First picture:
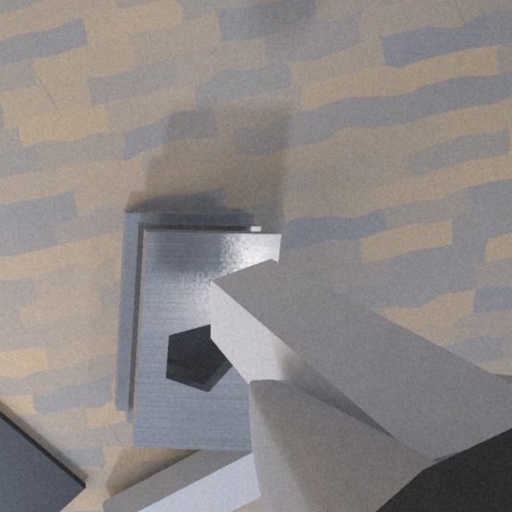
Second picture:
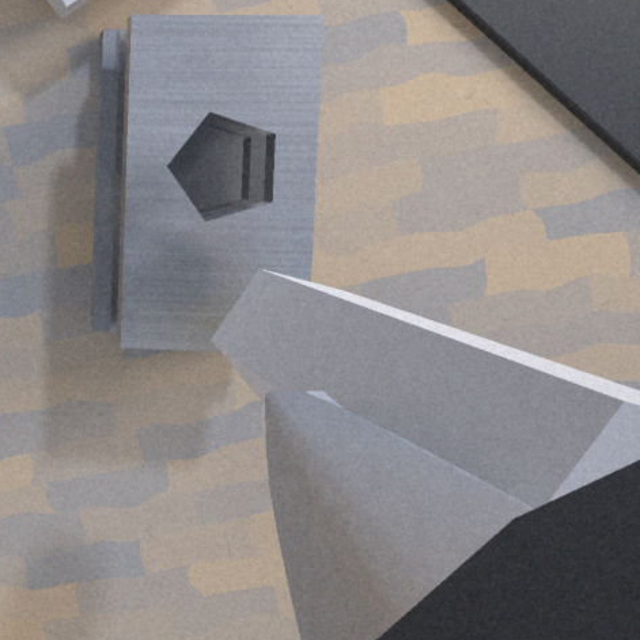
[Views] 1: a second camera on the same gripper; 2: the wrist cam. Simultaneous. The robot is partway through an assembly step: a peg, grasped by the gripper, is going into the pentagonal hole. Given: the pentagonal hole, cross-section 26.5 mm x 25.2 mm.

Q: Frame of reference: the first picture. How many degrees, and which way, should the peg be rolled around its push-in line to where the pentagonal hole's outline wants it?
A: 4.5° clockwise.
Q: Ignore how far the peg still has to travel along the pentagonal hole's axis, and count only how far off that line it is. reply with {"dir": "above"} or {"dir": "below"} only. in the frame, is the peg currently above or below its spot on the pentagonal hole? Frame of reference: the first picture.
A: {"dir": "above"}
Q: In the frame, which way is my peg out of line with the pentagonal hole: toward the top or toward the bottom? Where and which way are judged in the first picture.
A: top
